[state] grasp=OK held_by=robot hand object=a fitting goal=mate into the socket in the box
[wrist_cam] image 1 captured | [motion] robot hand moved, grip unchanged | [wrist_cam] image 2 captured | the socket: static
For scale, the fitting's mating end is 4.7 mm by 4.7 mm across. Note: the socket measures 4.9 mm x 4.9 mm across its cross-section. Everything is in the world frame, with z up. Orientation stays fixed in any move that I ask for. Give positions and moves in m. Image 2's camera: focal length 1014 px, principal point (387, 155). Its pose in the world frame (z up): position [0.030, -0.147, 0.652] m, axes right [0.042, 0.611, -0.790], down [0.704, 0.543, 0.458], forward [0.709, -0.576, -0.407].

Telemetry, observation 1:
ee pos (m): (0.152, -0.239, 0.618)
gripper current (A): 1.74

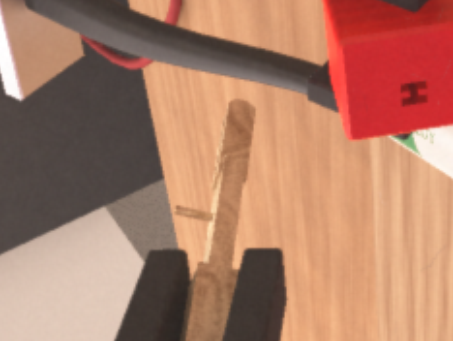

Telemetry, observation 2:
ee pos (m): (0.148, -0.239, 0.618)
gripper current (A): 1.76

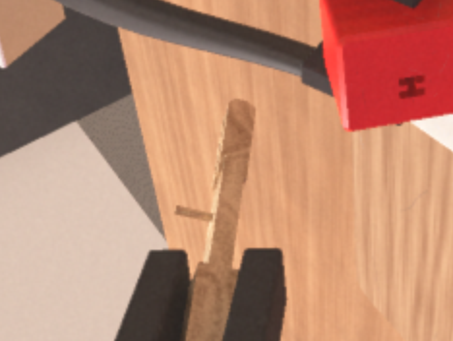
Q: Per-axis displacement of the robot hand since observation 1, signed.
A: (-0.004, 0.000, 0.000)

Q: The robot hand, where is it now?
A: (0.148, -0.239, 0.618)
